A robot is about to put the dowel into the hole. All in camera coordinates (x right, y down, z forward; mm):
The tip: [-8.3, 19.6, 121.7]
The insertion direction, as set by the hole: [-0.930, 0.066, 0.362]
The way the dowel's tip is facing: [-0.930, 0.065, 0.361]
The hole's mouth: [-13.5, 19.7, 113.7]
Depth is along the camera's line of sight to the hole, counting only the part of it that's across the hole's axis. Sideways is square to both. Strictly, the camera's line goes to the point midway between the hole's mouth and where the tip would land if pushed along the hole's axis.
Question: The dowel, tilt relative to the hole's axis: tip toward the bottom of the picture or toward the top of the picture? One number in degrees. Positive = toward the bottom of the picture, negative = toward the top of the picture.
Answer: 0

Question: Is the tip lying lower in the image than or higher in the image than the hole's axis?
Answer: higher

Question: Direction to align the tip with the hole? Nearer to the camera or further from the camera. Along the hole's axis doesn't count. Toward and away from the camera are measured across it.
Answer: nearer
